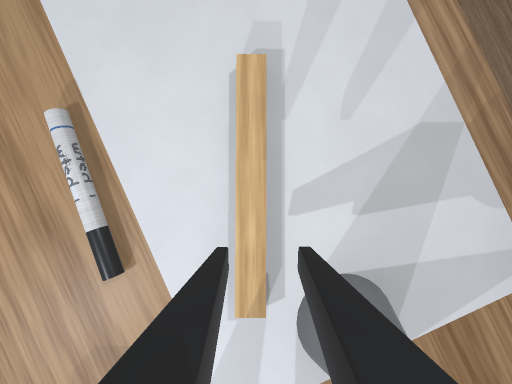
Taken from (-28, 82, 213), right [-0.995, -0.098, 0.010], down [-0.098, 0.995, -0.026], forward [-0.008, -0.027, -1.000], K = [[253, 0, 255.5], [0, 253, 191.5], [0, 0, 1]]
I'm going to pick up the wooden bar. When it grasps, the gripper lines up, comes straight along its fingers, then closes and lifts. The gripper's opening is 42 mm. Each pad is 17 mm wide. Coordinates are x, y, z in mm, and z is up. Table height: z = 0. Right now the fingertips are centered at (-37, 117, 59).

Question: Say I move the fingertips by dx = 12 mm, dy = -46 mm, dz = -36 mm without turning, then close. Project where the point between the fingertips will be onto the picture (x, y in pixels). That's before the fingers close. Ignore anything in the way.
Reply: (251, 183)

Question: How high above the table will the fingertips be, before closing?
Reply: 23 mm

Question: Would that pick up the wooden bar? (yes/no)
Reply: no

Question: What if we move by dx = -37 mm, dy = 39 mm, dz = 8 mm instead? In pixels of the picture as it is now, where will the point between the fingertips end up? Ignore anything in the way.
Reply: (322, 335)

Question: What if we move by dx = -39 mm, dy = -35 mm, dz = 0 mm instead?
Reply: (331, 206)

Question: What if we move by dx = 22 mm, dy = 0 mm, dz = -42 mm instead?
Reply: (232, 242)

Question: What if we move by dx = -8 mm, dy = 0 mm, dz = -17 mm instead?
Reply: (274, 253)
